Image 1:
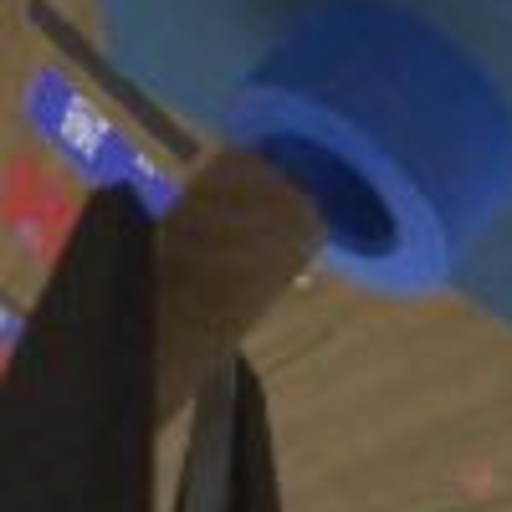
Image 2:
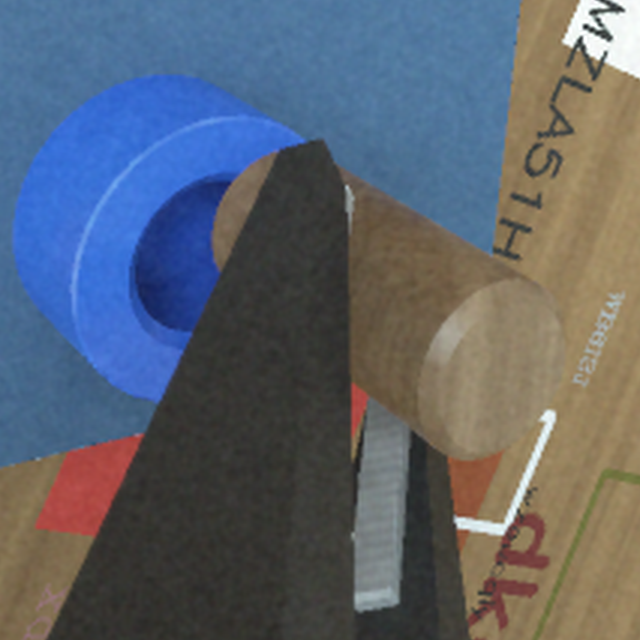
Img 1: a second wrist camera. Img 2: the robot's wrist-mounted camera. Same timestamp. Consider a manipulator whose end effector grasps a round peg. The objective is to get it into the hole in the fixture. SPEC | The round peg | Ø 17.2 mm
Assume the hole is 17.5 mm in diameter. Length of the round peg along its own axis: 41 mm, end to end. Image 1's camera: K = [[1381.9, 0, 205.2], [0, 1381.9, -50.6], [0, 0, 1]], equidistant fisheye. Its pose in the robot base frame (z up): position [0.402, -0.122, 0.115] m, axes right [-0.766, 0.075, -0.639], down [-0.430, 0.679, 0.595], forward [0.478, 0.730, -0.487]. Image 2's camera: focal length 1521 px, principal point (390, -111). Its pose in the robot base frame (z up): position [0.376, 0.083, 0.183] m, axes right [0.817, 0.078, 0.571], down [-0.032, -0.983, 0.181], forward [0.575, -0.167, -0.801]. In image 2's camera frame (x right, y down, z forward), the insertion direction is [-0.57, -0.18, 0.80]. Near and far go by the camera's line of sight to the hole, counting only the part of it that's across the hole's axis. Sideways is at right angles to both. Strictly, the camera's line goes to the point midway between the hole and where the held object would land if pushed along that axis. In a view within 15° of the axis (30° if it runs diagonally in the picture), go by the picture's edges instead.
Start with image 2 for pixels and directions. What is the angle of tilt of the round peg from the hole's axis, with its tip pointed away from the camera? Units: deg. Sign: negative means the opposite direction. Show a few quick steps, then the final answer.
Tip at (274, 218)
30 mm back along its center line: (434, 328)
If it were straight, that would be at (435, 330)
The difference has a component of 1.9 px towards the camera
At about 7.5 px/mm, that's 1.9 / 7.5 = 0.3 mm
Its back end leans asin(0.3 / 30) = 1° that way, so its tip points away from the camera
So: 1

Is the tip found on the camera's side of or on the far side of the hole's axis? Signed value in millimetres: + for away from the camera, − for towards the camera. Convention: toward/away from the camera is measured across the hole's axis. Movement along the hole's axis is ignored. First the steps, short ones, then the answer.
Image 2: tip at (274, 218), hole at (214, 261)
Image 1: tip at (276, 193), hole at (326, 196)
Let g be the gap along the axis, d the offset away from image 2's camera, and s the offset downward in image 2
s ≈ -7.6 mm
In image 2 it looks 2.4 mm out along the axis: 0.61 g + 0.79 d + 0.03 s = 2.4
In image 1 it looks 3.8 mm out along the axis: 0.9 g - 0.13 d - 0.41 s = 3.8
Solving: g = 1.1 mm, d = 2.5 mm
So: 2.5

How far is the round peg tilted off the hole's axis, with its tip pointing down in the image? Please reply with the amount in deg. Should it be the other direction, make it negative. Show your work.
Tip at (274, 218)
30 mm back along its center line: (434, 328)
If it were straight, that would be at (435, 330)
The difference has a component of 1.0 px up in the image
At about 10.71 px/mm, that's 1.0 / 10.71 = 0.1 mm
Its back end leans asin(0.1 / 30) = 0° that way
So: 0

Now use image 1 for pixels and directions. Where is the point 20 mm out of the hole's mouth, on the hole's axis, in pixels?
(216, 318)

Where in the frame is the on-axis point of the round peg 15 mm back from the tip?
(196, 281)

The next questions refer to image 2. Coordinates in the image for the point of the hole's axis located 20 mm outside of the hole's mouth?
(310, 337)

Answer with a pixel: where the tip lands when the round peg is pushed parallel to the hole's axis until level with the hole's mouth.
(269, 215)

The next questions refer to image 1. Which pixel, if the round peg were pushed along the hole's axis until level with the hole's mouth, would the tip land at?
(282, 187)
